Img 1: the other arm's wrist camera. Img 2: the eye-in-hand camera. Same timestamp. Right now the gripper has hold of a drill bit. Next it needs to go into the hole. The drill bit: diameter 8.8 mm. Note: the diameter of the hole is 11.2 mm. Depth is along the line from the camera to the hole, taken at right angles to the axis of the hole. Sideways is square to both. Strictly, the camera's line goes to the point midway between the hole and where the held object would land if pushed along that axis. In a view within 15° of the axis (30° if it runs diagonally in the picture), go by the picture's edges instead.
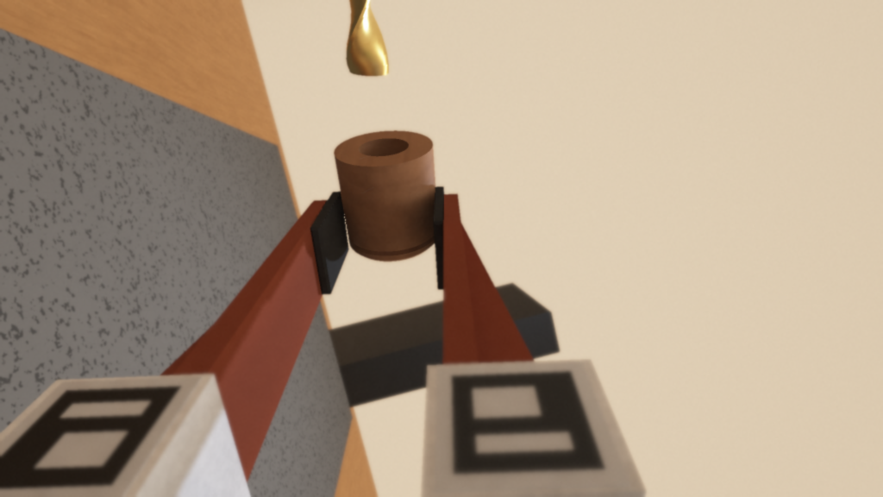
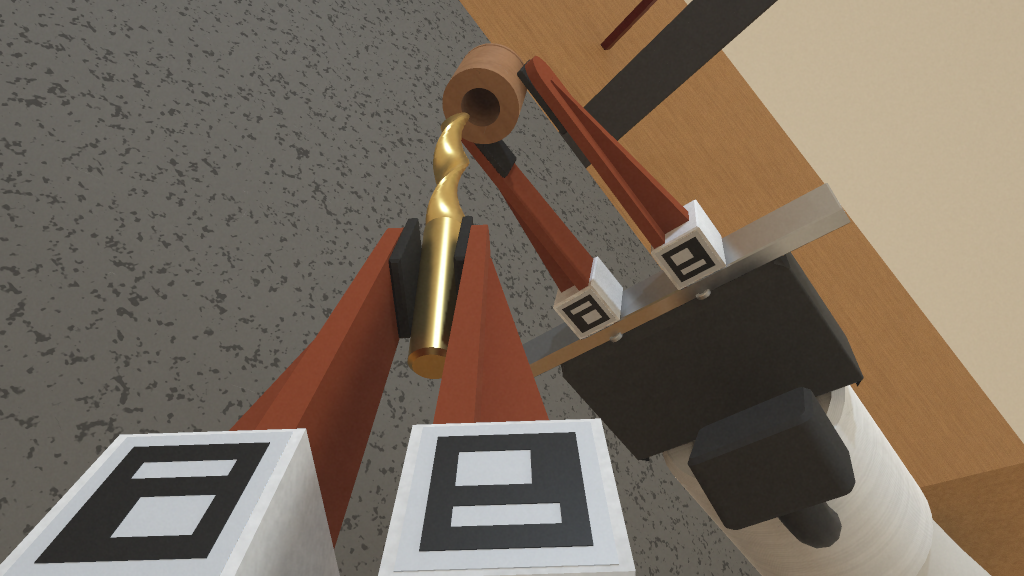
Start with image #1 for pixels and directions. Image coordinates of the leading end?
(368, 72)
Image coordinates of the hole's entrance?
(383, 146)
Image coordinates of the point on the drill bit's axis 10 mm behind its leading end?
(362, 23)
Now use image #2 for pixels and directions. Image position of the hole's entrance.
(480, 107)
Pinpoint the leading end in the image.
(454, 122)
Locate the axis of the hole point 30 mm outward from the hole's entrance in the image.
(458, 154)
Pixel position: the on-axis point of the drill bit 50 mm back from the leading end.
(443, 253)
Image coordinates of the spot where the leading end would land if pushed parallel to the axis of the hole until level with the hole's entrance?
(466, 100)
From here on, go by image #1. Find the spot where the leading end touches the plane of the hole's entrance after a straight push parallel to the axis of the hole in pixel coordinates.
(377, 141)
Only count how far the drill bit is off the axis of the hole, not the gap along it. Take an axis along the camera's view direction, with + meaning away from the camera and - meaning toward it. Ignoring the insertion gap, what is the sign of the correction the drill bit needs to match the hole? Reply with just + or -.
-
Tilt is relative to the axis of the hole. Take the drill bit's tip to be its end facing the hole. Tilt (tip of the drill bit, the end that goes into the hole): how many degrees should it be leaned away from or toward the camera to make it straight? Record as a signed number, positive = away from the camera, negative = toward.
-12°
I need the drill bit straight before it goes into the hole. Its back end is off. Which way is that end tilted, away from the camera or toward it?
Toward the camera.
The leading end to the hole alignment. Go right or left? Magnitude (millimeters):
right, 1 mm
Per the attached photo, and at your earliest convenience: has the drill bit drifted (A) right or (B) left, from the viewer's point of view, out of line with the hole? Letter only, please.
B
